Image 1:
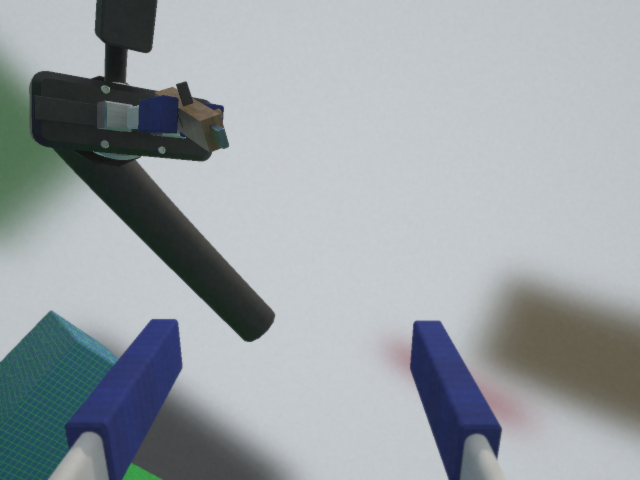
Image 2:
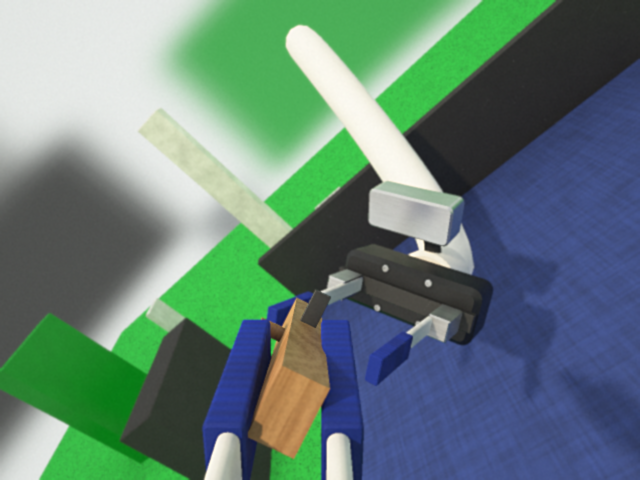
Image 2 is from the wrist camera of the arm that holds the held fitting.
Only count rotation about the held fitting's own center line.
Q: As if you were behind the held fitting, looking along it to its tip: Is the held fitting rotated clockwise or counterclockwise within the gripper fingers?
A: clockwise
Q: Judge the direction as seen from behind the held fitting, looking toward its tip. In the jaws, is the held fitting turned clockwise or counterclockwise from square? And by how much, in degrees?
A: clockwise, 26°
